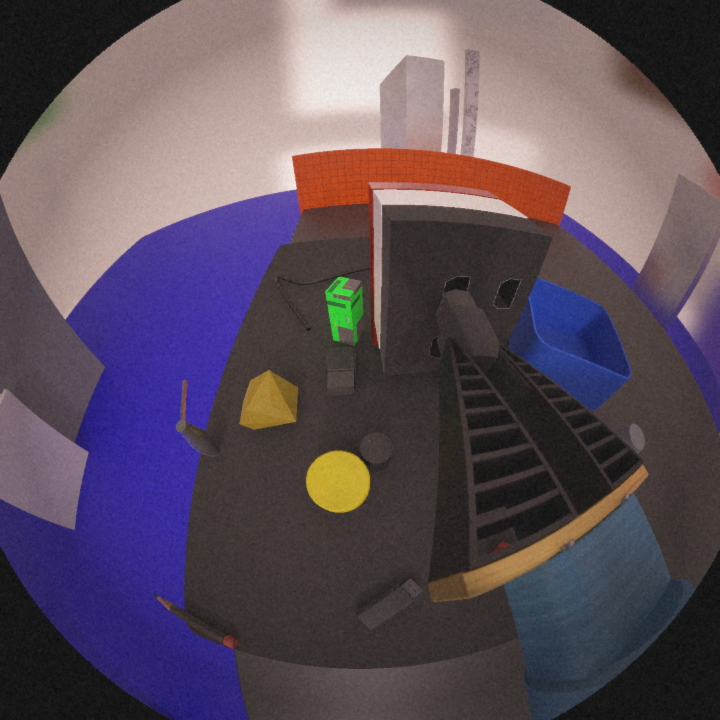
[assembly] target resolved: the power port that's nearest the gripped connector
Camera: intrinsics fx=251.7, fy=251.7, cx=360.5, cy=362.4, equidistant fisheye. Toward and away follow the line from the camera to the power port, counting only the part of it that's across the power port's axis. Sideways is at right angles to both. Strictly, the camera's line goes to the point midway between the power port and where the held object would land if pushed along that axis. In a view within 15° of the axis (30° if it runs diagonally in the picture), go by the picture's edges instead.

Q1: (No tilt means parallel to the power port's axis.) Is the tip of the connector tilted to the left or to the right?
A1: The tip is tilted to the right.
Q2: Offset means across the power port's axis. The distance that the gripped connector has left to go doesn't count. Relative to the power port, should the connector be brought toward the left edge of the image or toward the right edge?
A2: It should be brought toward the right edge.
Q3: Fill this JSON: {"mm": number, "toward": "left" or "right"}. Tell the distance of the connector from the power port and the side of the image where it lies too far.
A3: {"mm": 5.6, "toward": "left"}
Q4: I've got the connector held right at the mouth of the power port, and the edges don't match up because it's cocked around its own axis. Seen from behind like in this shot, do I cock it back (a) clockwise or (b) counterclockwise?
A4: b
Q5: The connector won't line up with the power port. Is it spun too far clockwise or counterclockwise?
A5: It's spun 9° too far clockwise.
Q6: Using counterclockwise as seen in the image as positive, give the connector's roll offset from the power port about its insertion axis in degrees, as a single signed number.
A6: -9
